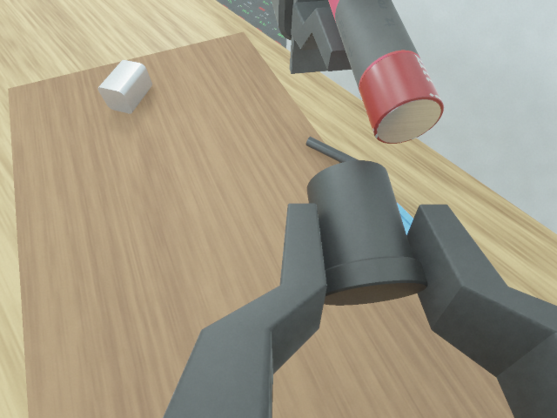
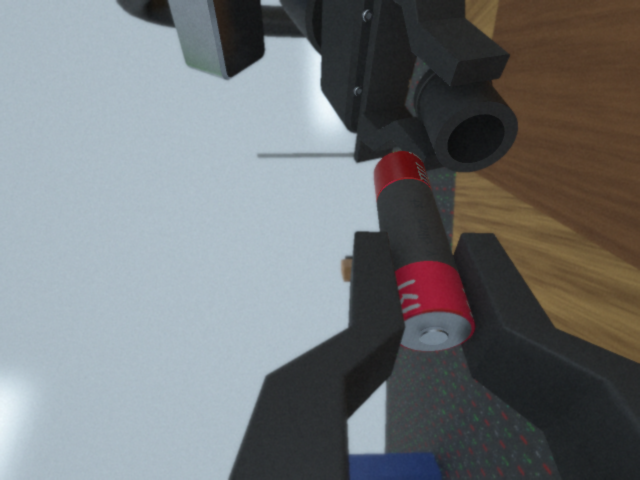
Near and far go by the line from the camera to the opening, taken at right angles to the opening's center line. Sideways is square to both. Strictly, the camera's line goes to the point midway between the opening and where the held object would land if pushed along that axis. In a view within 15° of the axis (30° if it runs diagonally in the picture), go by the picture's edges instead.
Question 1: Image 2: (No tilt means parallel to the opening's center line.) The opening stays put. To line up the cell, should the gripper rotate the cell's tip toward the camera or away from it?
Rotate the tip 3.0° toward the camera.
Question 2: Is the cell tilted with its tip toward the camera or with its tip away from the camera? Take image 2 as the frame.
It's tilted 3.0° with its tip away from the camera.
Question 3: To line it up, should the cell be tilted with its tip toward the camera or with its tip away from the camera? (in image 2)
Tilt it 3.0° with its tip toward the camera.
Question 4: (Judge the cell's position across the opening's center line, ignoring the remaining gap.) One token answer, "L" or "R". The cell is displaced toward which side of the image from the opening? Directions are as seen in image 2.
L
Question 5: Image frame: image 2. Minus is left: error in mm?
-27.5 mm
